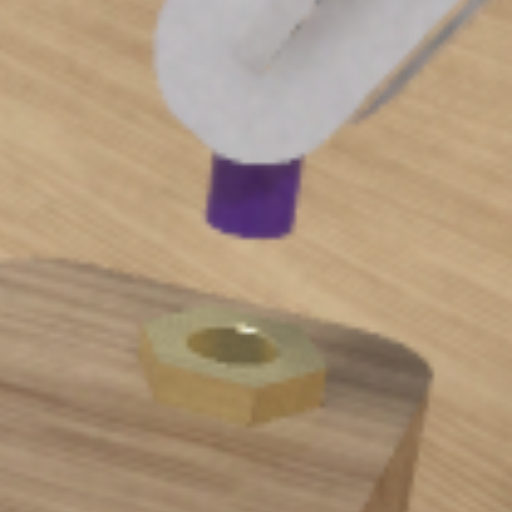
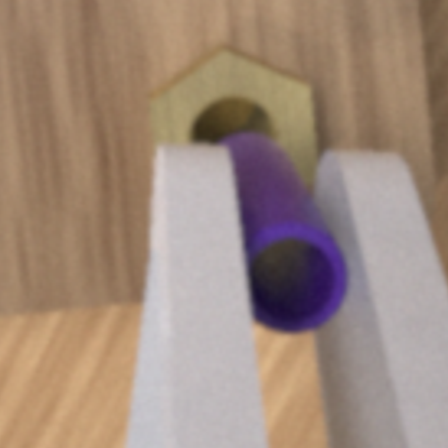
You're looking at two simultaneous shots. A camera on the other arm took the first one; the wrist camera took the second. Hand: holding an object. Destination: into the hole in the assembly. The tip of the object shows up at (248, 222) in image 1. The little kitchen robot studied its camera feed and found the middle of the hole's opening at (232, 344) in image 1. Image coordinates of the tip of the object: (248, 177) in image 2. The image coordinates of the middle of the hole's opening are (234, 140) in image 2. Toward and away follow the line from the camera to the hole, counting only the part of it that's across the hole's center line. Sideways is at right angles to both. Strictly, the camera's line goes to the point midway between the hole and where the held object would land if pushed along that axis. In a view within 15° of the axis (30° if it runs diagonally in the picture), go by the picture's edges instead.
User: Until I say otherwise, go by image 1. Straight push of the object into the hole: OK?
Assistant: Yes. It's lined up and straight, so push it straight in.
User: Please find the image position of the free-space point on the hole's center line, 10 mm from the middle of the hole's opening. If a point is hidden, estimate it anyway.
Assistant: (247, 238)
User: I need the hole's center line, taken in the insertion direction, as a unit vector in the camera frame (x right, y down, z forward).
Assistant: [-0.04, 0.93, 0.38]
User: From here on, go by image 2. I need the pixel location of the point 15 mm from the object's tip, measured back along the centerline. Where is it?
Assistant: (274, 238)
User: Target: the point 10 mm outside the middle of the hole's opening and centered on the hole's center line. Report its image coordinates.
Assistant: (248, 172)
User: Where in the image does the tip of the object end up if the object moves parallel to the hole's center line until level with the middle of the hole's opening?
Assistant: (233, 140)
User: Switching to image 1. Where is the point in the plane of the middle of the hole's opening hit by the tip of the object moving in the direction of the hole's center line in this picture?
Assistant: (231, 344)
